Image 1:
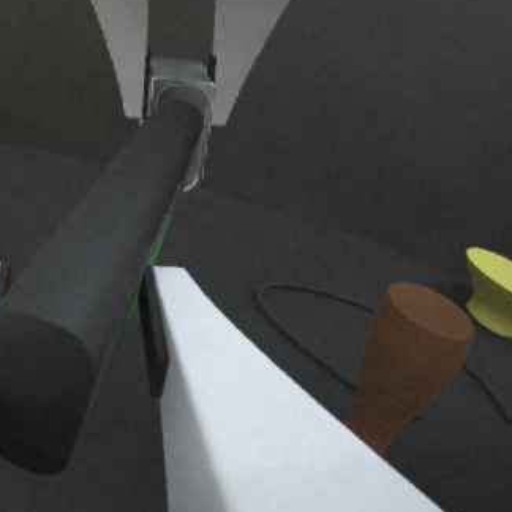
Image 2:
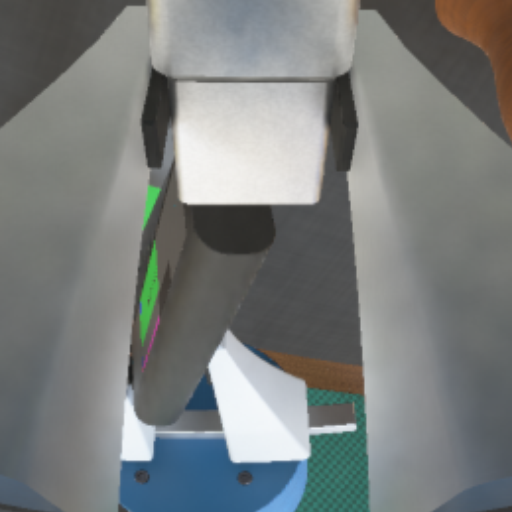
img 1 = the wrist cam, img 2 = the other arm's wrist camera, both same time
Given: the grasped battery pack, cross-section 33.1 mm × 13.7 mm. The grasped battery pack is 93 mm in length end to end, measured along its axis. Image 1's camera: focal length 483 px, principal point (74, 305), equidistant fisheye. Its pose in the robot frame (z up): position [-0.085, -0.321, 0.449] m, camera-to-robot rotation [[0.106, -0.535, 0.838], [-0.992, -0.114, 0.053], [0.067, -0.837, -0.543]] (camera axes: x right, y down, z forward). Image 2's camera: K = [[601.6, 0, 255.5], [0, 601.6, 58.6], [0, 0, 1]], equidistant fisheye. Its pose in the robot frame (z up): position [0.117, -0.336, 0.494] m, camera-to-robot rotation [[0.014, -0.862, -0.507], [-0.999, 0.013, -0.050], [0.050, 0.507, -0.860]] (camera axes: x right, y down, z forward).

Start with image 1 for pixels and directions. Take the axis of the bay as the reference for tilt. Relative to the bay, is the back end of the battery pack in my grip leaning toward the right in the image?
No
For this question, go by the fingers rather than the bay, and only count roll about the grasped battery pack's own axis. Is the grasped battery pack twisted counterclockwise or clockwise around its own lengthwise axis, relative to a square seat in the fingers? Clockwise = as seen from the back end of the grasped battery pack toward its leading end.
Clockwise
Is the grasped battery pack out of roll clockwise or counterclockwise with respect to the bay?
Clockwise
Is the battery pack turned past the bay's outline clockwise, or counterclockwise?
clockwise
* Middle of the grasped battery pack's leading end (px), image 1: (169, 154)
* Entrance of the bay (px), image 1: (178, 140)
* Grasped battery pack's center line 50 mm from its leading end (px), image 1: (121, 241)
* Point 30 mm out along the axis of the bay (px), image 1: (187, 176)
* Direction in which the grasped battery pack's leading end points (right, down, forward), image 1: [0.35, -0.59, 0.72]
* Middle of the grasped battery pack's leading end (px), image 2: (226, 173)
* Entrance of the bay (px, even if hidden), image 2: (248, 111)
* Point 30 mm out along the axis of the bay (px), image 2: (247, 231)
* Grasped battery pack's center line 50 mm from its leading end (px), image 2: (178, 308)
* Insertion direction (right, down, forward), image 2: [0.02, -0.81, -0.58]
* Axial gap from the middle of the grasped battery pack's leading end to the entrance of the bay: 14.2 mm
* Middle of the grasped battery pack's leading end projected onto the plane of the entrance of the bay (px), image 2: (225, 111)
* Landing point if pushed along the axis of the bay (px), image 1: (166, 139)
